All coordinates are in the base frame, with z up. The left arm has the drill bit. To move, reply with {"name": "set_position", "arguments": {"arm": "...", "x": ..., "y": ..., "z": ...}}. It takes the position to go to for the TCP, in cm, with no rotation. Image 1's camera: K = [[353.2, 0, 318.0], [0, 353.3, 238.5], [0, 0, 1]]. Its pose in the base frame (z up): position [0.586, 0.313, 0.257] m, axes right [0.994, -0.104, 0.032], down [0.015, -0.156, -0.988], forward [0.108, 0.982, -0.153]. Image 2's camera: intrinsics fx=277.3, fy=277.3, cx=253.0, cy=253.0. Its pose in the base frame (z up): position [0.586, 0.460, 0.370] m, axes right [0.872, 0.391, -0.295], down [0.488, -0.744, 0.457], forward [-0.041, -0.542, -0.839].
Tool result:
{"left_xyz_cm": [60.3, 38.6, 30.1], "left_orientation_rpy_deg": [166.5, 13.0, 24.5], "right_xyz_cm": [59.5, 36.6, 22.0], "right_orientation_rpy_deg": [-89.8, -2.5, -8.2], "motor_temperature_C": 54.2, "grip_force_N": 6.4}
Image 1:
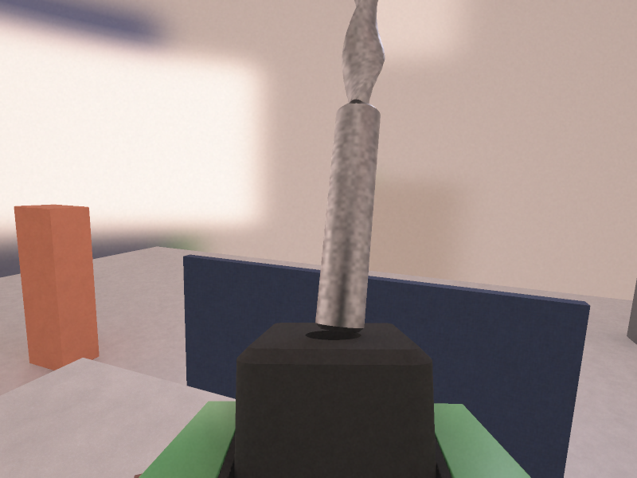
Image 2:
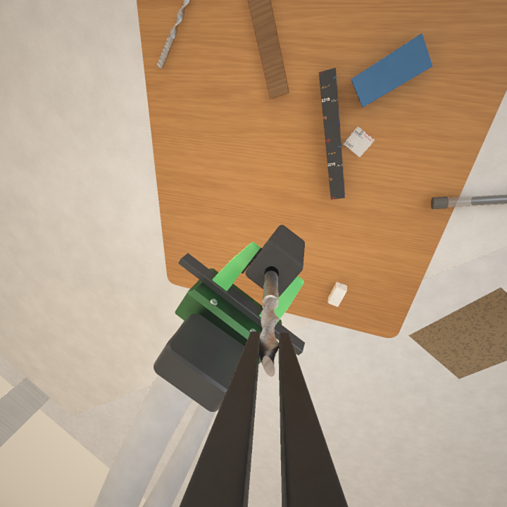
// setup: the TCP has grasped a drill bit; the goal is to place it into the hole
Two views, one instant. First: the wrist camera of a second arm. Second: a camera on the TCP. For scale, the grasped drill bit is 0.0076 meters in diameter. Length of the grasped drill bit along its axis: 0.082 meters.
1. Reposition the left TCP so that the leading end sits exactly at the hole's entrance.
{"name": "set_position", "arguments": {"arm": "left", "x": 60.2, "y": 38.7, "z": 30.0}}

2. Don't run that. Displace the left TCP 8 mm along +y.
{"name": "set_position", "arguments": {"arm": "left", "x": 60.3, "y": 39.4, "z": 30.1}}

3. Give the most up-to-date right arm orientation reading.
[-89.8, -2.5, -8.2]
